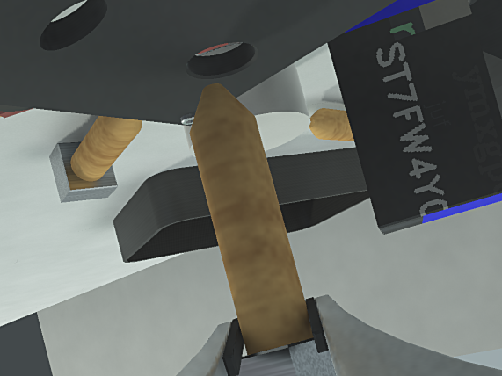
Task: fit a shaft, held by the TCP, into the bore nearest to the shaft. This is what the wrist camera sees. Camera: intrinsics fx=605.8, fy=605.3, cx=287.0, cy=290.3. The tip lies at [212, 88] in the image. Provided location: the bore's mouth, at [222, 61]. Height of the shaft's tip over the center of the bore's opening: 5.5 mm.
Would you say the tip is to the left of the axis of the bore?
Yes
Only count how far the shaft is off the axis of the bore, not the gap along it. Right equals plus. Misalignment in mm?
-3.7 mm
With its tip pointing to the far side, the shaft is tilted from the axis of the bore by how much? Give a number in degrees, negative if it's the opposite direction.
2.2
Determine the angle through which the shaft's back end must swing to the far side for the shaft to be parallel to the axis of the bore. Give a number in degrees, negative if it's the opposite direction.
2.2
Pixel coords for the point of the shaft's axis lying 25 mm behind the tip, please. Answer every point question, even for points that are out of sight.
[240, 193]
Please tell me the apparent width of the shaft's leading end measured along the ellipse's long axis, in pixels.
21 px
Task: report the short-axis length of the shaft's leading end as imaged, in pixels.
9 px
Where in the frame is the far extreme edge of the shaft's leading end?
[213, 92]
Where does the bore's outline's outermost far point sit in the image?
[225, 75]
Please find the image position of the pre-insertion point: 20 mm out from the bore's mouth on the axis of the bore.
[244, 146]
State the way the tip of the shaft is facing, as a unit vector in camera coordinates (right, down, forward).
[-0.26, -0.96, 0.08]
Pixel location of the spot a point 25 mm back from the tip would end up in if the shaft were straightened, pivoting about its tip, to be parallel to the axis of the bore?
[241, 194]
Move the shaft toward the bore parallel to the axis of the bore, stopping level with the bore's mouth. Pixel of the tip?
[206, 65]
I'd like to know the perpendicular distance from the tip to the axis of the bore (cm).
0.37 cm
